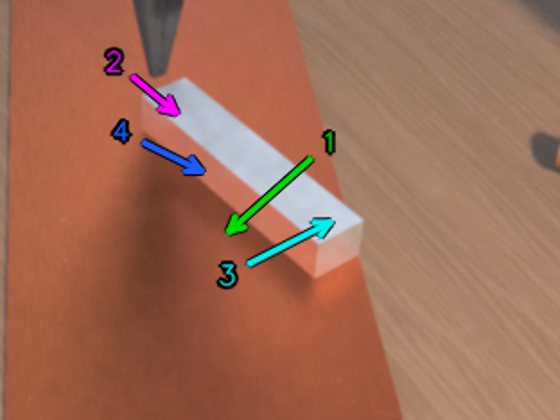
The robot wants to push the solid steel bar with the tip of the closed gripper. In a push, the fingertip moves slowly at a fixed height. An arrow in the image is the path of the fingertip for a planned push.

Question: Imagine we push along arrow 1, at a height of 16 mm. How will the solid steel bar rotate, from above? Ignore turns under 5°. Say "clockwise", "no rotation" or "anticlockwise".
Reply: clockwise
